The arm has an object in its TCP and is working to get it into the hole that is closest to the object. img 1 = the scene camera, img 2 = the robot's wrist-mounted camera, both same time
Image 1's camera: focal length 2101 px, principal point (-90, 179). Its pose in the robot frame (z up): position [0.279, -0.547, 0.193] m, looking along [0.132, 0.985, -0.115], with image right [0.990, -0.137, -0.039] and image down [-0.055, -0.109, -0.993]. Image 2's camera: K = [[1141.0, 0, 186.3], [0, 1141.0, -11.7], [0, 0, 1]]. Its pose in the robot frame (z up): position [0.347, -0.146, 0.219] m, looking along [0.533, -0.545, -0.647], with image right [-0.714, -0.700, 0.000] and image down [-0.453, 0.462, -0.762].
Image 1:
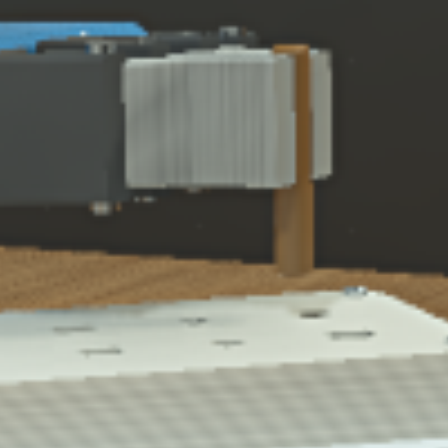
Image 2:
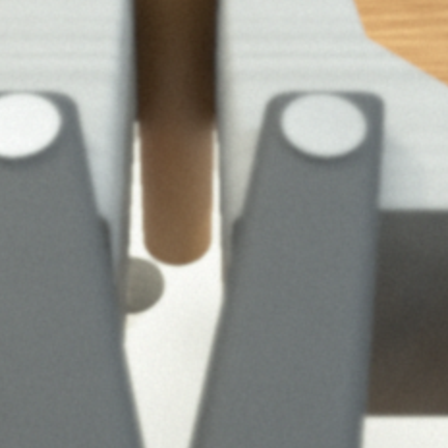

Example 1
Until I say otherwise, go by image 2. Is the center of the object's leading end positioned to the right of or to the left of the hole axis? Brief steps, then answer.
Leading end at (177, 242), hole at (131, 284)
Gap along the axis ≈ 7.7 mm
Pushed straight in, it lands at (177, 290)
Its miss has a component of 46.5 px right
Scale that way ≈ 10.06 px/mm
Offset = 46.5 / 10.06 = 4.6 mm
So: Right

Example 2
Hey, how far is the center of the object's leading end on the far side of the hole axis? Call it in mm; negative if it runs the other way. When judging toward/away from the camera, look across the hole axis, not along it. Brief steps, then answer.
Image 2: leading end at (177, 242), hole at (131, 284)
Image 1: leading end at (294, 274), hole at (311, 313)
Let g be the gap along the axis, d the offset away from image 2's camera, and s the offset to the right in image 2
s ≈ 4.6 mm
In image 2 it looks 3.6 mm out along the axis: 0.58 g + 0.82 d - 0.03 s = 3.6
In image 1 it looks 6.9 mm out along the axis: 0.98 g - 0.08 d - 0.17 s = 6.9
Solving: g = 7.8 mm, d = -0.9 mm
So: -0.9
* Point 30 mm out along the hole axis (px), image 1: (308, 146)
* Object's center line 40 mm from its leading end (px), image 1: (290, 48)
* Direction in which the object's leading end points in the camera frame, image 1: [0.04, 0.99, 0.12]
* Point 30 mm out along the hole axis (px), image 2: (119, 69)
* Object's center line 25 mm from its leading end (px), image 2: (175, 50)
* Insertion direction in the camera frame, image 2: [0.00, 0.76, 0.65]
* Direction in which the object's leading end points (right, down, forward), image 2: [0.00, 0.76, 0.65]
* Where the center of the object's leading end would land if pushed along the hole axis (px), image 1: (295, 317)
